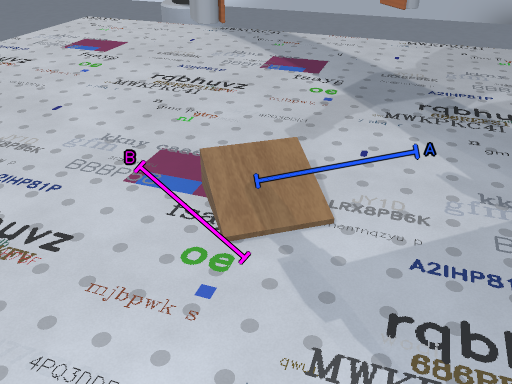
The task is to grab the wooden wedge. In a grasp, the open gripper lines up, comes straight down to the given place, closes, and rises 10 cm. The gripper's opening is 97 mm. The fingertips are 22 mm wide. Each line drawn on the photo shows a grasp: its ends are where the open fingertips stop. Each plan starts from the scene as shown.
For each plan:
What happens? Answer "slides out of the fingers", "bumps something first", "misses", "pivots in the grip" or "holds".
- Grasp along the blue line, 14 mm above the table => bumps something first
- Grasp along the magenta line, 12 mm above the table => misses
